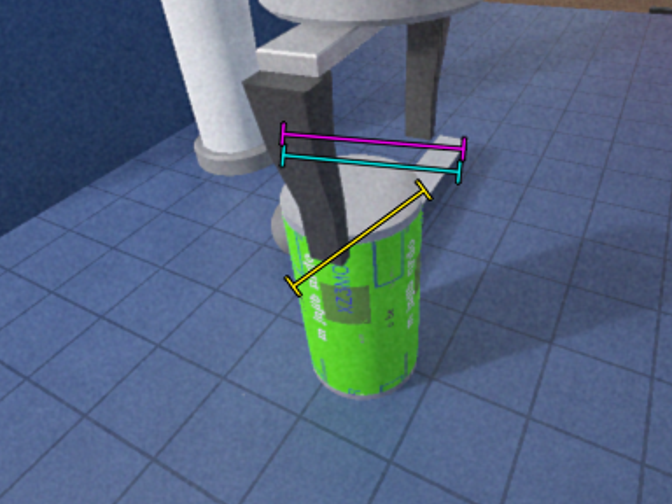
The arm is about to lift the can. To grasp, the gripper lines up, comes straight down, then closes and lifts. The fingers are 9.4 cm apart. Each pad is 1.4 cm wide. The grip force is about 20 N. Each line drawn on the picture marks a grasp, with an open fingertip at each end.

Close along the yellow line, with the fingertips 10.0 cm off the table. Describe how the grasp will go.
It's held firmly, and lifts cleanly.
